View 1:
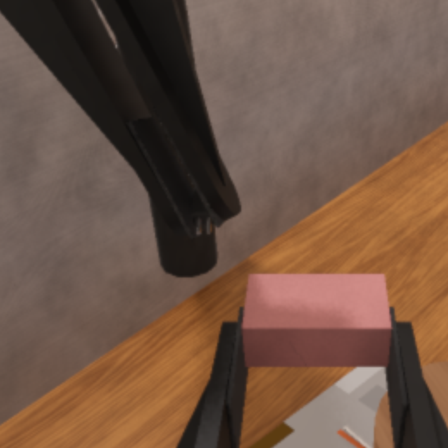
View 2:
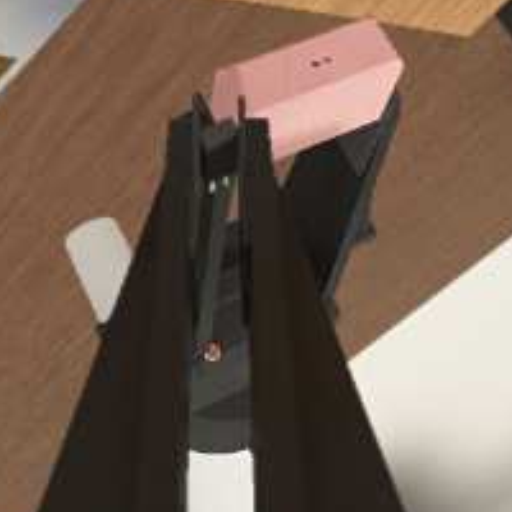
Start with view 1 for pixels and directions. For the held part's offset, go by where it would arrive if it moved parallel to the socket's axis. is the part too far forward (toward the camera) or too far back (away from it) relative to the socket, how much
too far forward, 12.6 mm
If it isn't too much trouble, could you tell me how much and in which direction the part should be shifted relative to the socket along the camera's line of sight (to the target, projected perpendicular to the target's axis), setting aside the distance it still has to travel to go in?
12.6 mm away from the camera
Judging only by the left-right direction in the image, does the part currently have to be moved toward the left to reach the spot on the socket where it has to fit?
No
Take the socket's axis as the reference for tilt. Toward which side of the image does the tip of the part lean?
Right
